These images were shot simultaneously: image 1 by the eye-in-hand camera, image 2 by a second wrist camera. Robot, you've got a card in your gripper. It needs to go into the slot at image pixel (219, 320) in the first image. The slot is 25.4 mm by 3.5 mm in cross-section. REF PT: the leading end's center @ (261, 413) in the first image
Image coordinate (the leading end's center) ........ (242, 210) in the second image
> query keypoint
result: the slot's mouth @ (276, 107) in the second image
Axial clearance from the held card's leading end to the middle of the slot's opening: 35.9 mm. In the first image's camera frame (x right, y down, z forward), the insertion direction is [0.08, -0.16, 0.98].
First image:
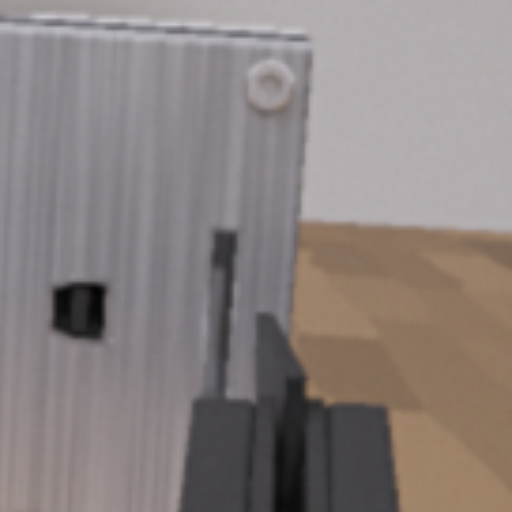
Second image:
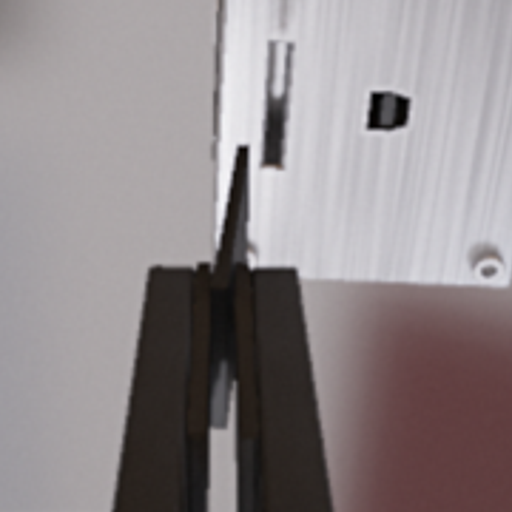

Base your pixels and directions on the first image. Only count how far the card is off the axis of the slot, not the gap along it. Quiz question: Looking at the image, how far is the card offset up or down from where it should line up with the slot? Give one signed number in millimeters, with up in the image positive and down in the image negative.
-3.6 mm

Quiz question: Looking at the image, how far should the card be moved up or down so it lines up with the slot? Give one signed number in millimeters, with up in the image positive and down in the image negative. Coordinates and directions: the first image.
+3.6 mm

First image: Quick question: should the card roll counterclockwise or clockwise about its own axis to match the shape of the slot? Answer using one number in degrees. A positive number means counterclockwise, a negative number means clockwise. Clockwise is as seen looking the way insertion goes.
-2

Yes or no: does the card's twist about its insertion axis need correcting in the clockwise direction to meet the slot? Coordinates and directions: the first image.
Yes

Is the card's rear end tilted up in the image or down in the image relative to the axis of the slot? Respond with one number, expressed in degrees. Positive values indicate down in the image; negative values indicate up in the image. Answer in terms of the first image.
0
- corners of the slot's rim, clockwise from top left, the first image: (212, 231), (237, 232), (225, 409), (201, 407)
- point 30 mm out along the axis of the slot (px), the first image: (210, 370)
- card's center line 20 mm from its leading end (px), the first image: (279, 462)
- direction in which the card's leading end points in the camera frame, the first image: [-0.02, -0.16, 0.99]
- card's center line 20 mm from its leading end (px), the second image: (228, 298)
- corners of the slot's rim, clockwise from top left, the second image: (271, 43), (291, 44), (281, 167), (262, 166)
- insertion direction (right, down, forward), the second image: [0.02, -0.50, 0.87]
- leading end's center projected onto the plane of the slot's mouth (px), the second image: (241, 90)
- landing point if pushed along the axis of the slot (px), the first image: (263, 347)
